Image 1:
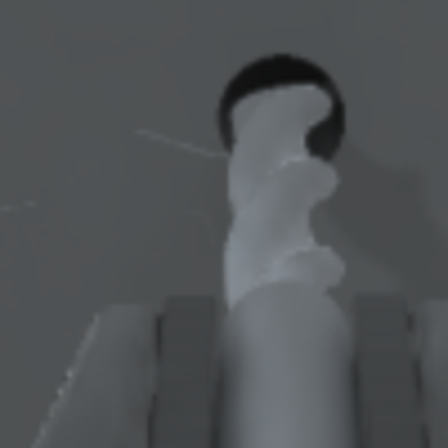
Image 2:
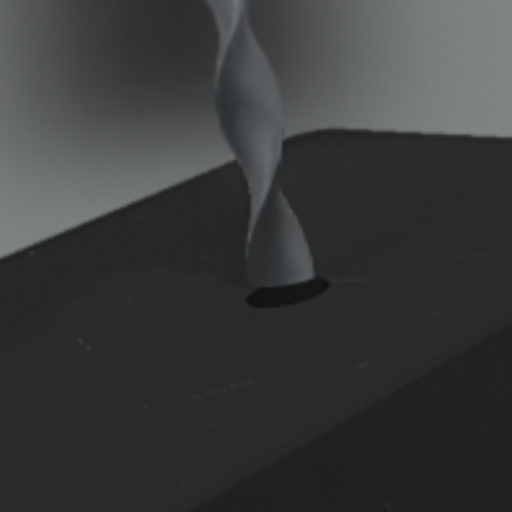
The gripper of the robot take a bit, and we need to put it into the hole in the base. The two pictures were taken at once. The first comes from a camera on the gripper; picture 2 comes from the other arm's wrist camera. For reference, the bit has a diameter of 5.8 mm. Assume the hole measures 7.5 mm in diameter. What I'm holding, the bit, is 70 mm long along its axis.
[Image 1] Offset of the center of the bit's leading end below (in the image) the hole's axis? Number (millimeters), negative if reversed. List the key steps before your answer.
Leading end at [281, 110], hole at [281, 118]
Gap along the axis ≈ 1.3 mm
Pushed straight in, it lands at [281, 104]
Its miss has a component of 14.3 px up in the image
Scale that way ≈ 17.12 px/mm
Offset = 14.3 / 17.12 = 0.8 mm
=> -0.8
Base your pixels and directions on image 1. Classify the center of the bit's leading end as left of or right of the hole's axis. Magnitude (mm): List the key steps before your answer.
Leading end at [281, 110], hole at [281, 118]
Gap along the axis ≈ 1.3 mm
Pushed straight in, it lands at [281, 104]
Its miss has a component of 0.4 px left
Scale that way ≈ 17.08 px/mm
Offset = 0.4 / 17.08 = 0.0 mm
=> 0.0 mm
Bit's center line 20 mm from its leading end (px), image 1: [283, 214]
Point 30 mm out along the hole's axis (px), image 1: [285, 285]
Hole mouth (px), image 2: [287, 292]
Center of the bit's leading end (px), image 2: [282, 280]
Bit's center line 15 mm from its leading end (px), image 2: [250, 116]
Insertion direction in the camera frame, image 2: [0.17, 0.98, 0.13]
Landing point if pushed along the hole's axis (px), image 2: [285, 295]
